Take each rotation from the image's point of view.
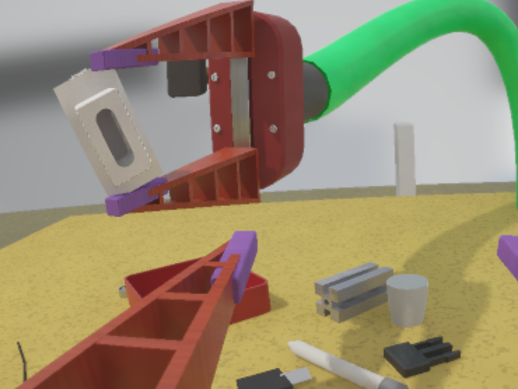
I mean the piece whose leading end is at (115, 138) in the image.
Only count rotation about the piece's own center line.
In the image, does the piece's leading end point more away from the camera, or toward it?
toward

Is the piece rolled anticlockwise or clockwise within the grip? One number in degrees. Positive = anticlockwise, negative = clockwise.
20
